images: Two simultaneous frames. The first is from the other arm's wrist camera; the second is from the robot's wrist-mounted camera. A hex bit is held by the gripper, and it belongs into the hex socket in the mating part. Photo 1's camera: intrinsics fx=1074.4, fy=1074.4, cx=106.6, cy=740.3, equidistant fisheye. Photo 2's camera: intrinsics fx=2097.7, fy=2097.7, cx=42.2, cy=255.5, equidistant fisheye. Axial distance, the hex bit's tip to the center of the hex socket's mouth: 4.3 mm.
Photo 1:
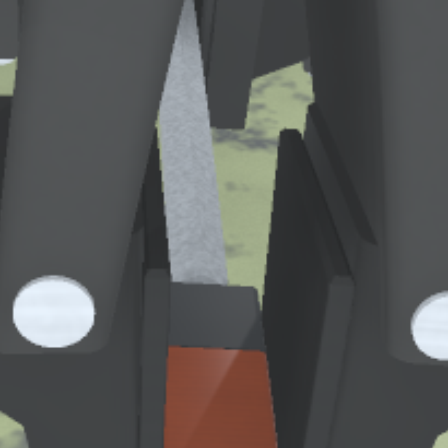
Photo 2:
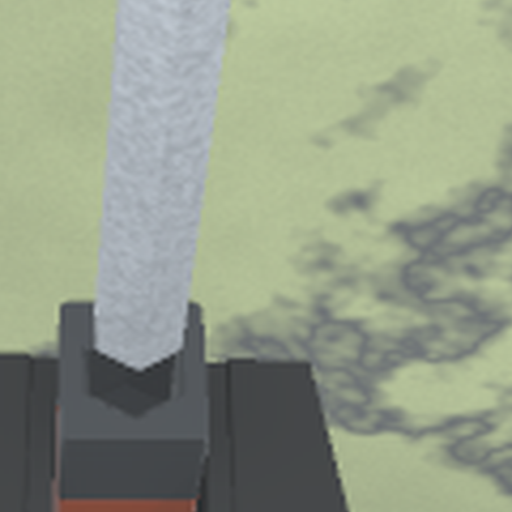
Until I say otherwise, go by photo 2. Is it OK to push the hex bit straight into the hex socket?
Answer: Yes. It's lined up and straight, so slide it straight in.
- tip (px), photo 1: [198, 294]
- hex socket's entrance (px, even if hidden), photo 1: [201, 325]
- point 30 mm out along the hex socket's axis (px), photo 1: [186, 145]
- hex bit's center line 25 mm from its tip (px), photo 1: [186, 149]
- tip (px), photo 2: [137, 331]
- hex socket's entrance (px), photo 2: [133, 369]
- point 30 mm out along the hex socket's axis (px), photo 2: [166, 56]
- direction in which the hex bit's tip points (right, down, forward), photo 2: [-0.02, 0.56, 0.83]
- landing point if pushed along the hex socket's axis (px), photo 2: [133, 369]
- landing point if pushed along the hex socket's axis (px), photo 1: [201, 325]
